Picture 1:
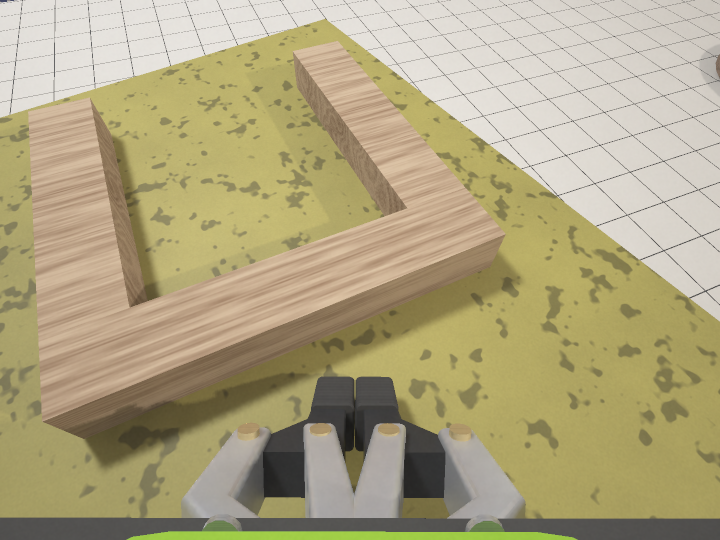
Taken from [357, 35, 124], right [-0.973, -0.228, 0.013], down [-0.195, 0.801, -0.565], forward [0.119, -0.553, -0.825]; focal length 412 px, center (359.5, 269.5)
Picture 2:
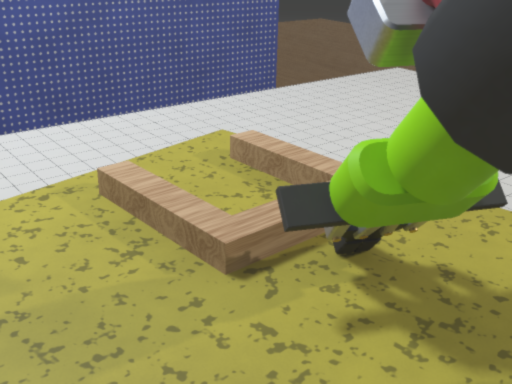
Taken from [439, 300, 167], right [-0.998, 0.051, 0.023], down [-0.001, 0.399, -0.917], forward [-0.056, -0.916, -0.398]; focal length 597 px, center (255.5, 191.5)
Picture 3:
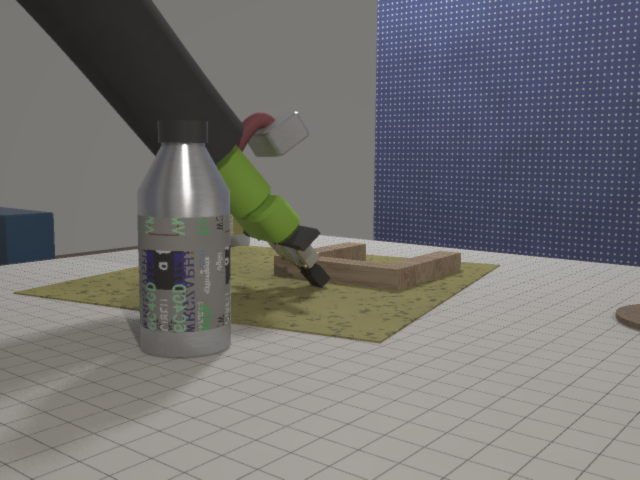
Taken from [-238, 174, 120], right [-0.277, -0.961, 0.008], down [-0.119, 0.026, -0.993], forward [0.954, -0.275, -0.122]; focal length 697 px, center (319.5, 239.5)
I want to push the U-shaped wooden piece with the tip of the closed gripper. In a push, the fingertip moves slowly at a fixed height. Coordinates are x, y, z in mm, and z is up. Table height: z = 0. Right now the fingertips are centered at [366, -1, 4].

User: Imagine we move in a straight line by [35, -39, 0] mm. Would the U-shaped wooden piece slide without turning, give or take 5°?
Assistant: Yes

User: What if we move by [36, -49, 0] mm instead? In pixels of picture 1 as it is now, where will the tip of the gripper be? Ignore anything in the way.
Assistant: [290, 245]

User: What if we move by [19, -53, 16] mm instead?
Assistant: [337, 216]
